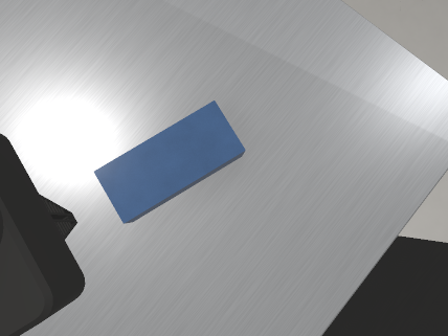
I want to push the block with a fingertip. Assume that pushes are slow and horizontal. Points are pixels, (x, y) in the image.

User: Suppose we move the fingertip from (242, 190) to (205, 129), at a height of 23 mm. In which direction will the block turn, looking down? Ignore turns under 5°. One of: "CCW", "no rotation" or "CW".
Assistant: CCW
